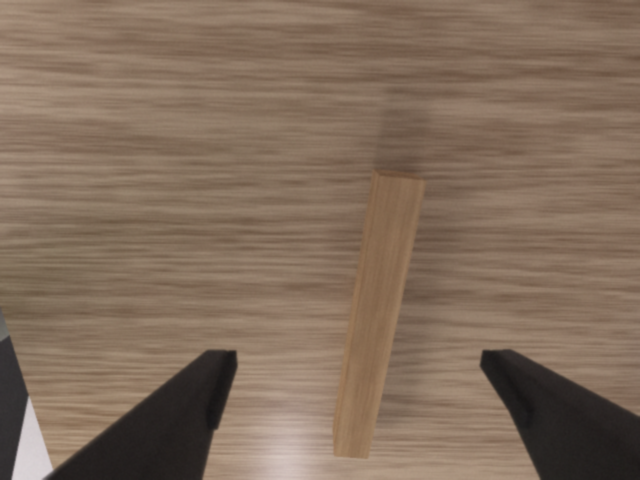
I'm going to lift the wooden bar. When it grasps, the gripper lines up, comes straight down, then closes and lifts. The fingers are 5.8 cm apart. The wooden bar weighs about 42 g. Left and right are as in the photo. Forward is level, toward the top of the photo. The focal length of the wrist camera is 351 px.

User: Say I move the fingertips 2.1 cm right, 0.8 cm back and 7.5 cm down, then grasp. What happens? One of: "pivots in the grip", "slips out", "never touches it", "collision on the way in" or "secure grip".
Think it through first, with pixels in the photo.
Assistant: Open fingertips: (322, 263) and (451, 263)
Their height above the table: 2.8 cm
Way in: clear.
Between the pads: nothing. They close 0.6 cm short of it.
Answer: never touches it
